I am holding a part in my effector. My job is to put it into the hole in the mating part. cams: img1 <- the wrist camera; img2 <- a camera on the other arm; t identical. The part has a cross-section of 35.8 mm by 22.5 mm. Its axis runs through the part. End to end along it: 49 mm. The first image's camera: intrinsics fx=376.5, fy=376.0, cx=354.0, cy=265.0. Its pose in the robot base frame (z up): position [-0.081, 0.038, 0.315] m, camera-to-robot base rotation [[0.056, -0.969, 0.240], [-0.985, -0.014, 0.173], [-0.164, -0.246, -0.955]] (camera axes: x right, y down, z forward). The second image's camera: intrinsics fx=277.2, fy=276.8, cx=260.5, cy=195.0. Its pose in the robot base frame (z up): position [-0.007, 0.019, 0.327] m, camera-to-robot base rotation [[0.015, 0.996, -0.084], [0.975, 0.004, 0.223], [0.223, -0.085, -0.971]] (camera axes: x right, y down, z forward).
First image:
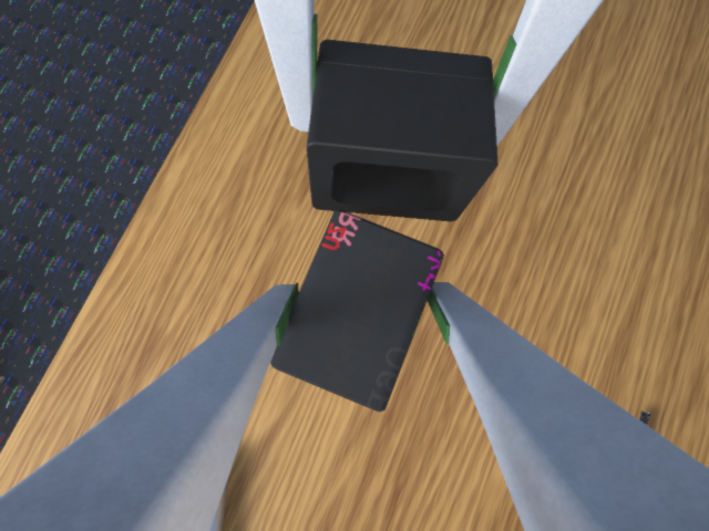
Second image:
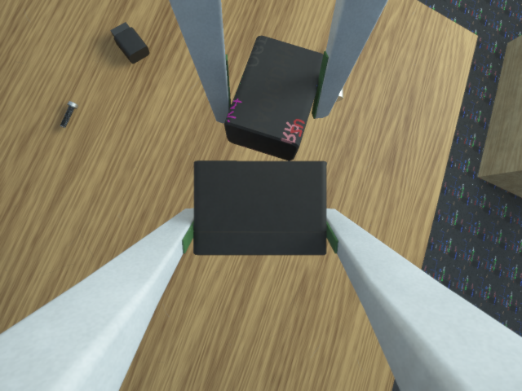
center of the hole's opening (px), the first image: [392, 189]
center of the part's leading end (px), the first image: [387, 236]
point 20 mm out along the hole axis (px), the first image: [390, 250]
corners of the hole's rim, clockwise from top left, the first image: [331, 160], [467, 173], [442, 212], [331, 202]
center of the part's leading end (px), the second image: [260, 144]
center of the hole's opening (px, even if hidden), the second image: [260, 166]
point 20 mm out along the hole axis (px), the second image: [260, 121]
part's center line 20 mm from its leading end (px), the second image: [272, 108]
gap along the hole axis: 12 mm
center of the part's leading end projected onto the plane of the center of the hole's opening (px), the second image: [260, 168]
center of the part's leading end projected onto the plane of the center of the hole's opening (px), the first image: [388, 203]
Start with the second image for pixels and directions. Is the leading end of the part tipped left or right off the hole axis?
left
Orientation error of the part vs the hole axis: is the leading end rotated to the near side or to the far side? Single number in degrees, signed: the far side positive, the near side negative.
-12.5
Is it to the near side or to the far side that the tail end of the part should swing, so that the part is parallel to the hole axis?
near side
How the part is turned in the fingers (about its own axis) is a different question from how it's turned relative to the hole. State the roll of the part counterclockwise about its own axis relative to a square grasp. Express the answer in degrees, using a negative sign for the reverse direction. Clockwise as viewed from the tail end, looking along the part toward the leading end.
-1.9
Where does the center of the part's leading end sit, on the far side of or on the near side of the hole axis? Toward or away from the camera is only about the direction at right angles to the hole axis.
far side
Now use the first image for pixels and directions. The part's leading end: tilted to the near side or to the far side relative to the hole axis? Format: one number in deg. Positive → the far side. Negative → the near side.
-10.0
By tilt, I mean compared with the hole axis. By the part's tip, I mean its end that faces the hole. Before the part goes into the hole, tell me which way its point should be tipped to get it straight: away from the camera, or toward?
Away
